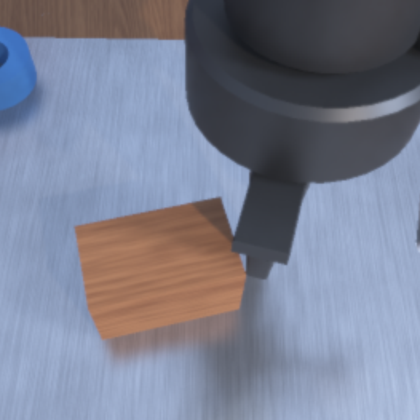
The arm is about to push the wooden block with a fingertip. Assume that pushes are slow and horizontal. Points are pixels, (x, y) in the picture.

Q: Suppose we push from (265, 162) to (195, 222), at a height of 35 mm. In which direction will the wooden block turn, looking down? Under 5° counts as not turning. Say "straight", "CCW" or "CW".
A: straight
